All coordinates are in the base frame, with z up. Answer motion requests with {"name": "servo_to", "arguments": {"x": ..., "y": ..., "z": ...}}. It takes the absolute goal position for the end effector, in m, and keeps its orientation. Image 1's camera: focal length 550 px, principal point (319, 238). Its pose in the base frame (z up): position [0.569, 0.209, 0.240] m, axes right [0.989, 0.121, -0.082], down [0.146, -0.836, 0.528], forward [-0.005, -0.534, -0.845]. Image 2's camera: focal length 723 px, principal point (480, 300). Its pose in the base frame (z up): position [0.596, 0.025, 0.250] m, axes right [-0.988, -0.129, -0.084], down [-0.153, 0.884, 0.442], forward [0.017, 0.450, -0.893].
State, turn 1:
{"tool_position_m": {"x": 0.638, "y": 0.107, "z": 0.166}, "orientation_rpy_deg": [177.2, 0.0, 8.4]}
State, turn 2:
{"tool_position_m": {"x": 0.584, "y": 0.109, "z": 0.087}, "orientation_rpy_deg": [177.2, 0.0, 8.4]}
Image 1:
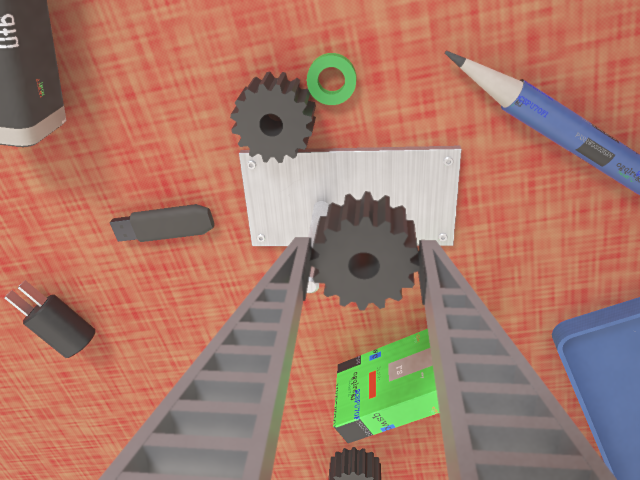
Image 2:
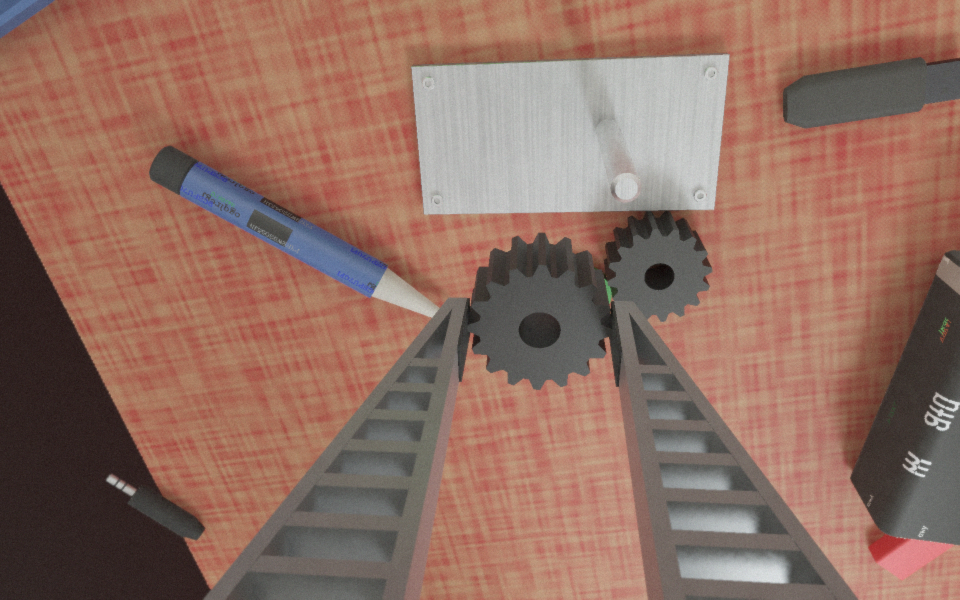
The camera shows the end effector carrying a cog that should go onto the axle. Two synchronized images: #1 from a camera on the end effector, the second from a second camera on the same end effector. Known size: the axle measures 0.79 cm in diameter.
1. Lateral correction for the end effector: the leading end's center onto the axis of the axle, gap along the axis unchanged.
{"name": "servo_to", "arguments": {"x": 0.567, "y": 0.079, "z": 0.087}}

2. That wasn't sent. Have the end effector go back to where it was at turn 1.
{"name": "servo_to", "arguments": {"x": 0.638, "y": 0.107, "z": 0.166}}
